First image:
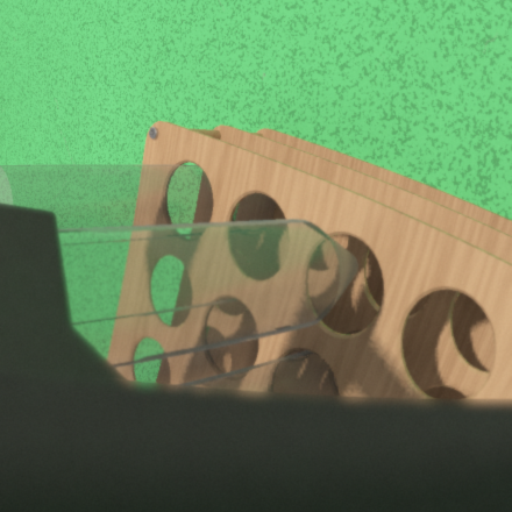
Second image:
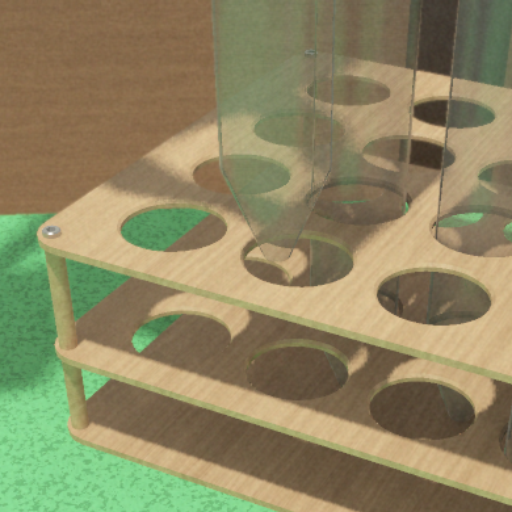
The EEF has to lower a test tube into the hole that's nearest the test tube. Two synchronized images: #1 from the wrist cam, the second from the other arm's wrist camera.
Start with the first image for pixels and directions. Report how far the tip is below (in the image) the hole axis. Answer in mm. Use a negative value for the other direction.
-4.7
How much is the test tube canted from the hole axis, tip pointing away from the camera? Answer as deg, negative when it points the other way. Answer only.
1
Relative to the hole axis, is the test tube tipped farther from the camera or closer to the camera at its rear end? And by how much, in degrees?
Closer, 1°
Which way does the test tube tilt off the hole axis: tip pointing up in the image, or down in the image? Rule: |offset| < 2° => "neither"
neither
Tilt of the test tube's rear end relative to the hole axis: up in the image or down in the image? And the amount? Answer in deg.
Up, 1°
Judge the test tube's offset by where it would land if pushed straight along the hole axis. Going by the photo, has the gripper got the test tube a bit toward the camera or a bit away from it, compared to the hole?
A bit toward the camera, 5.9 mm.
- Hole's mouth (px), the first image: (341, 285)
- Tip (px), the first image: (348, 265)
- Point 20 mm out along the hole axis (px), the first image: (297, 293)
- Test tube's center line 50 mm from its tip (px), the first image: (220, 284)
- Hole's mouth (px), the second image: (298, 257)
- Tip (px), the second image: (277, 255)
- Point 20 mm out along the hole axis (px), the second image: (299, 181)
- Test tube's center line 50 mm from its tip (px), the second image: (274, 46)
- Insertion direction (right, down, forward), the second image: [-0.03, 0.75, 0.66]
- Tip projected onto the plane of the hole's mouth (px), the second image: (277, 267)
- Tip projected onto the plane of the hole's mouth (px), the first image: (354, 264)
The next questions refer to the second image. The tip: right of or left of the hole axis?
Left
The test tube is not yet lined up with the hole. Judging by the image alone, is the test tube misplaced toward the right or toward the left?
Toward the left
